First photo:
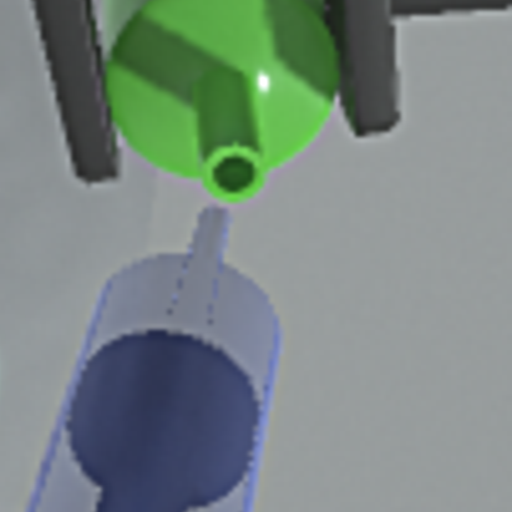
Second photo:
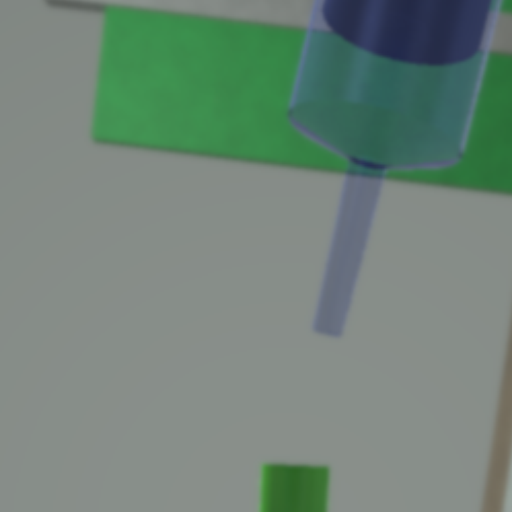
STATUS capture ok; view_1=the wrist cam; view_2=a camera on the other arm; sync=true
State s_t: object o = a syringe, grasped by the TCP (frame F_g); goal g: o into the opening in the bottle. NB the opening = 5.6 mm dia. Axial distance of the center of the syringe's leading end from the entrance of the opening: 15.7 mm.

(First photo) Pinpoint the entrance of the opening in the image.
x=234, y=174

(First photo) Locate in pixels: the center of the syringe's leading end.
x=215, y=218

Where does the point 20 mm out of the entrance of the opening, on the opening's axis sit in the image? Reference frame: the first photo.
x=246, y=262

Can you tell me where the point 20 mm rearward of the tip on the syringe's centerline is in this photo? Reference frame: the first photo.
x=190, y=315

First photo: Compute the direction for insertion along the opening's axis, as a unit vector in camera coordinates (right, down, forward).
[0.00, -0.58, 0.82]

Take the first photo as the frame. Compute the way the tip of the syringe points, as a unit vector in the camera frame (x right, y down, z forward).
[0.20, -0.56, 0.80]

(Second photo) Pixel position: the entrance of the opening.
x=295, y=464

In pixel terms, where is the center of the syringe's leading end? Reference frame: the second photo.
x=326, y=333

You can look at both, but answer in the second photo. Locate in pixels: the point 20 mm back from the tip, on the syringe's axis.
x=367, y=164

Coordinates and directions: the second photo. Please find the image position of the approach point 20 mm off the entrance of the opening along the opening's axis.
x=303, y=301

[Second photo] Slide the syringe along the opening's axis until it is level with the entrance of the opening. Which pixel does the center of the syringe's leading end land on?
x=320, y=465

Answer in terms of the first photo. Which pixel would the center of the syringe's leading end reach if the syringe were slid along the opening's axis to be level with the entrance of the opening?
x=207, y=151

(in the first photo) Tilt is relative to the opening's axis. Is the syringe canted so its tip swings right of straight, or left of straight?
Right

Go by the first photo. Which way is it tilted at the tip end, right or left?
right

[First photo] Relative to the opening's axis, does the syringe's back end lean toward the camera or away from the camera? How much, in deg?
Toward, 1.9°

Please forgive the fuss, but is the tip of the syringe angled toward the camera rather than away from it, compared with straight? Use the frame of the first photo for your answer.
No

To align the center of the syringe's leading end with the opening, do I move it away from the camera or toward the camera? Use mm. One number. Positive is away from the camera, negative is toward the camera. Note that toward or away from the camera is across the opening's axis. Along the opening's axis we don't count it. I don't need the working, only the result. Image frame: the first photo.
4.0
